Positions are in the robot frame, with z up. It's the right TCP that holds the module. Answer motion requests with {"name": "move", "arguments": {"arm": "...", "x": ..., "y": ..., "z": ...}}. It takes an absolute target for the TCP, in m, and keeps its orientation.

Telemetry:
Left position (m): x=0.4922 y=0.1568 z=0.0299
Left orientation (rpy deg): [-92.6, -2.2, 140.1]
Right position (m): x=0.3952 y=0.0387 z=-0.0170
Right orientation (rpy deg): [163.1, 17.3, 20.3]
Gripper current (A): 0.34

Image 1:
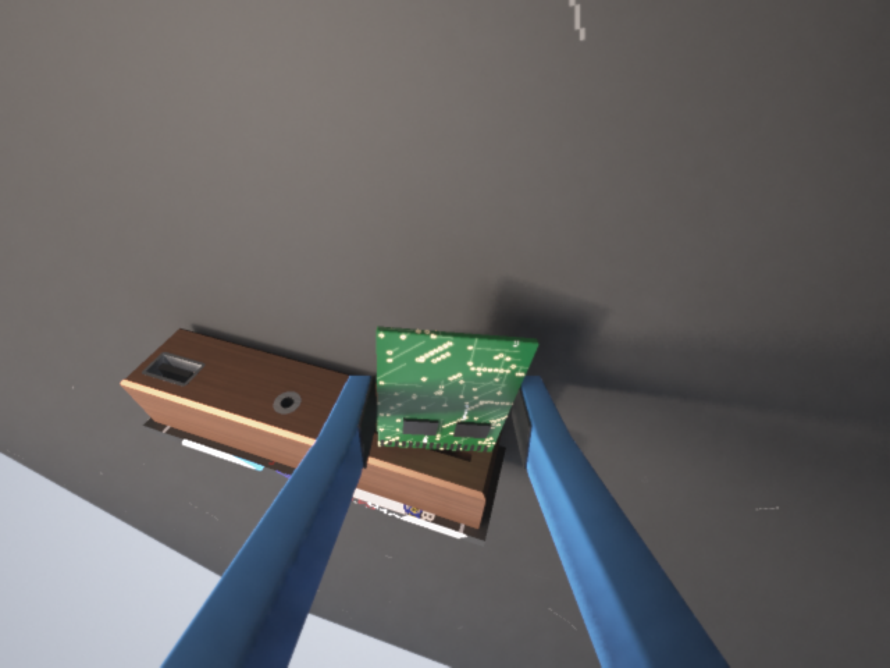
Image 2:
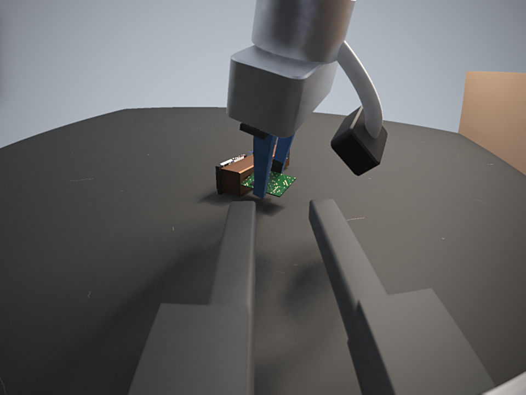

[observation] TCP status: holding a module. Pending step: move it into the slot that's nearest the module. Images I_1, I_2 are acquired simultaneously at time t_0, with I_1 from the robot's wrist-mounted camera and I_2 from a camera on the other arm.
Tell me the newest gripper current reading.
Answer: 0.34 A
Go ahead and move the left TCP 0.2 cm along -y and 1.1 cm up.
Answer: {"name": "move", "arguments": {"arm": "left", "x": 0.4922, "y": 0.1548, "z": 0.0409}}
